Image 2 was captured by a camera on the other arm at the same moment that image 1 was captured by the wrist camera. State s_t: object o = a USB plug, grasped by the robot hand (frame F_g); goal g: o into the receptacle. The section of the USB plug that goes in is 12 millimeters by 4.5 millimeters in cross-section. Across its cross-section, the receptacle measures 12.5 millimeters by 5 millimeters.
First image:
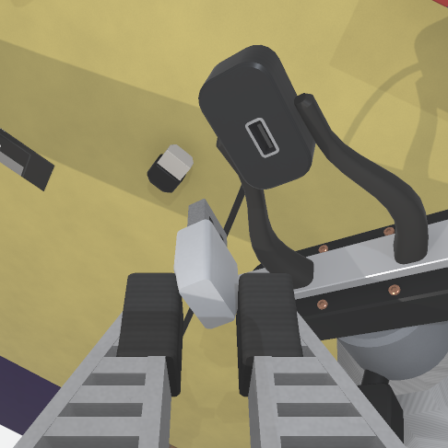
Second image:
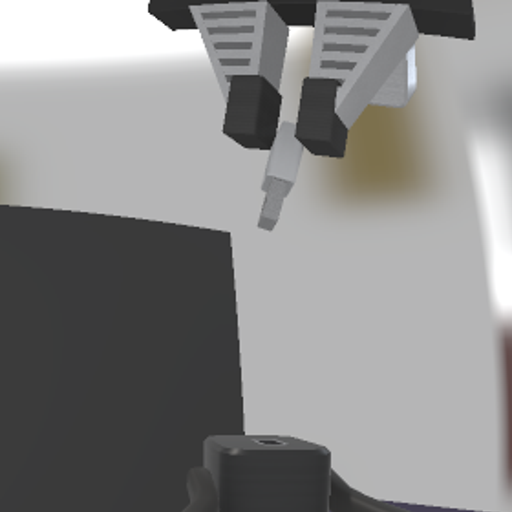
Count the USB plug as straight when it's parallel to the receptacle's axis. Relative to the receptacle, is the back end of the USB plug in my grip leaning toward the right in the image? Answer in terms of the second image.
Yes
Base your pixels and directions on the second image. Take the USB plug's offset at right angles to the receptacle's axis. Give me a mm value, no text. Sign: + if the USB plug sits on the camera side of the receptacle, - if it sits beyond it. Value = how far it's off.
-10.7
